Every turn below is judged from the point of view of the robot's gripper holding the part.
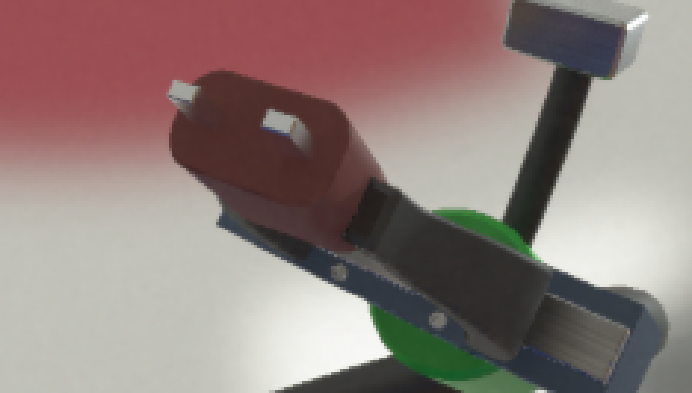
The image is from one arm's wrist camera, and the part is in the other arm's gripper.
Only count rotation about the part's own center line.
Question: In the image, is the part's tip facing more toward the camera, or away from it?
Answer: toward

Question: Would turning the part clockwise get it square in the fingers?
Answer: no
